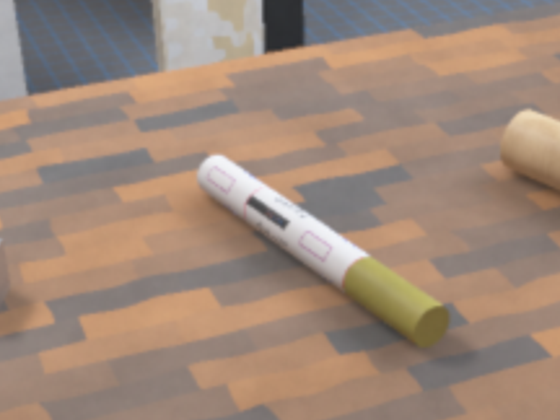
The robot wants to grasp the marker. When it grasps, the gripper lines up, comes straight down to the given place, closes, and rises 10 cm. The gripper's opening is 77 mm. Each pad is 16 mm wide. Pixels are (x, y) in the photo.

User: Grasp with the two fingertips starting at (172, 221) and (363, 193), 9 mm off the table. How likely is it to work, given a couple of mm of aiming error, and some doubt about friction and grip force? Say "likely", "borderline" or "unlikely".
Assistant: borderline
